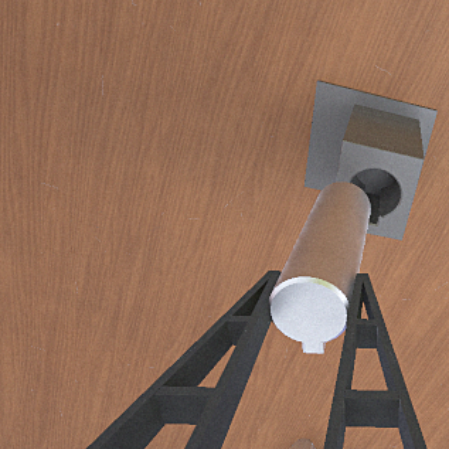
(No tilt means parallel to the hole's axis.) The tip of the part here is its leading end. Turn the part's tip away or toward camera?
toward

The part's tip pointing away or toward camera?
away

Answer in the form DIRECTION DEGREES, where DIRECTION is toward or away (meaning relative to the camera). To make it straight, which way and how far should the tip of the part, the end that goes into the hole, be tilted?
toward 4

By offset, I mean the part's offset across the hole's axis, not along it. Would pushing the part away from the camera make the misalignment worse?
No

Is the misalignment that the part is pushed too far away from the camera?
No

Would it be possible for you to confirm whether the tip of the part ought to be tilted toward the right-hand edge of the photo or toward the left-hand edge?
It ought to be tilted toward the left-hand edge.

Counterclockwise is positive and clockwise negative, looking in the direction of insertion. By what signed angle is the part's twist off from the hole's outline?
+11°

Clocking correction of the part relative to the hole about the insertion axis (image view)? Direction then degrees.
CW 11 deg

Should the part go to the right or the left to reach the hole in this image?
The right

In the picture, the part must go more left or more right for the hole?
More right
